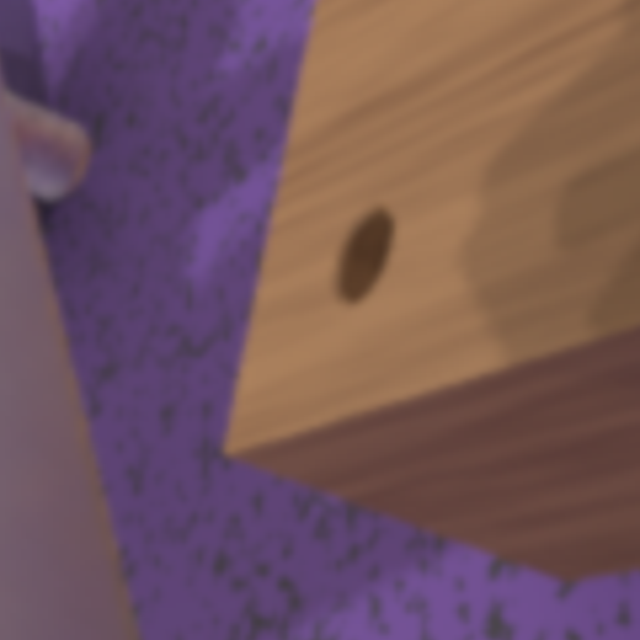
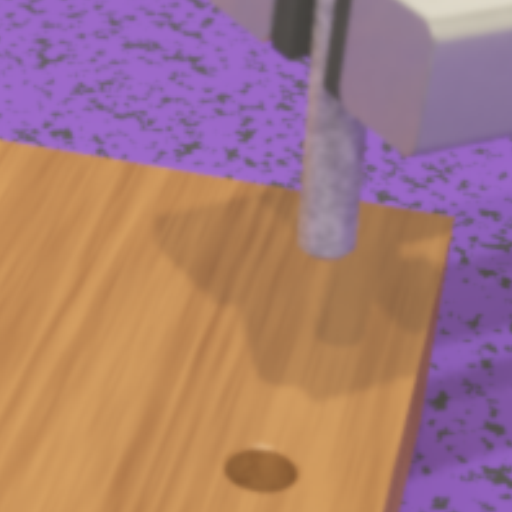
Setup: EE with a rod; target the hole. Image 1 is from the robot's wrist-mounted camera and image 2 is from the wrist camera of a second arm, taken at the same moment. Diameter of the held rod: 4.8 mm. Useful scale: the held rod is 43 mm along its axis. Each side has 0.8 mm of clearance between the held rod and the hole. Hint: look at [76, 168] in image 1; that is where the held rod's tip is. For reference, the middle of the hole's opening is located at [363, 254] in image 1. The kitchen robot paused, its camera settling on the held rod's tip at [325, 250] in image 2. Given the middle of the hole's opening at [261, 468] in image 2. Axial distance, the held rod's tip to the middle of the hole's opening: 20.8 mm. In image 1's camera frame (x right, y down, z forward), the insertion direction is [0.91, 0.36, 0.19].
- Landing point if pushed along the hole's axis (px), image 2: [300, 455]
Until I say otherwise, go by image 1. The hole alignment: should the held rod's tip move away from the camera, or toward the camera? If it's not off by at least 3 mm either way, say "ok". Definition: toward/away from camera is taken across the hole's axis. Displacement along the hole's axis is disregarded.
Away
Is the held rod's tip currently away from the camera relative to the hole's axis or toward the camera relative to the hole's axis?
Toward
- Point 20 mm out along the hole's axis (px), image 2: [282, 270]
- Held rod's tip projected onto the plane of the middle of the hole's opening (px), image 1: [379, 287]
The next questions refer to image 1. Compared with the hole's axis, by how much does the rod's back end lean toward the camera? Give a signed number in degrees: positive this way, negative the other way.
0.7
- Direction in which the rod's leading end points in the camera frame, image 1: [0.89, 0.40, 0.20]
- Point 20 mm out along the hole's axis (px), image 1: [78, 141]
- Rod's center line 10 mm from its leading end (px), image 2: [335, 137]
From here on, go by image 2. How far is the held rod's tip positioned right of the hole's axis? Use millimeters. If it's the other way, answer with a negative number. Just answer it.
3.2
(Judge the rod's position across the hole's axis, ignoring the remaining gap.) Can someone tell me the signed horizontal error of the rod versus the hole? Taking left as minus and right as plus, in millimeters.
+3.2 mm
